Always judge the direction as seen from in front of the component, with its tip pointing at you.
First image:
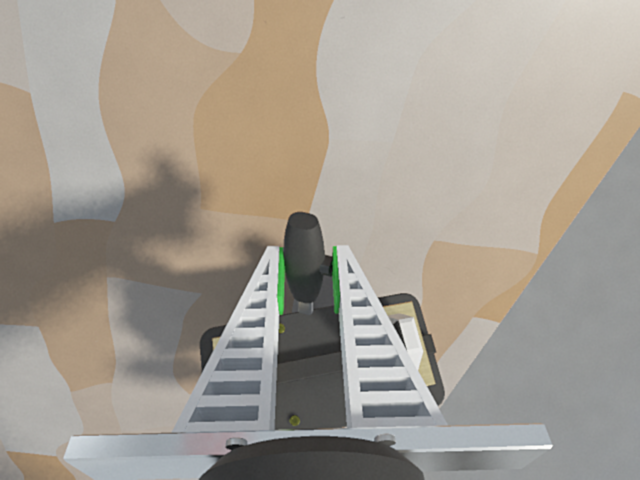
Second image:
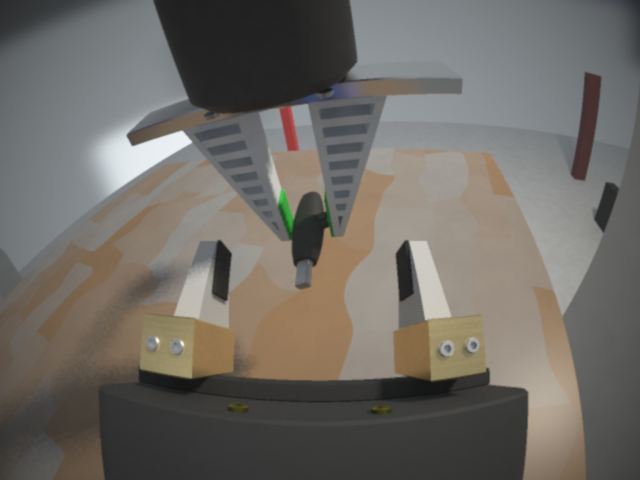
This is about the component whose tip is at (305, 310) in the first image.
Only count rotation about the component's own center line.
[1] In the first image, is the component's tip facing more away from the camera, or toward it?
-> away
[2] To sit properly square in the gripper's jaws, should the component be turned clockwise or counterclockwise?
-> clockwise
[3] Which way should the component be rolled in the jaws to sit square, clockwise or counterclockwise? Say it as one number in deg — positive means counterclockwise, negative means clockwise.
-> -19
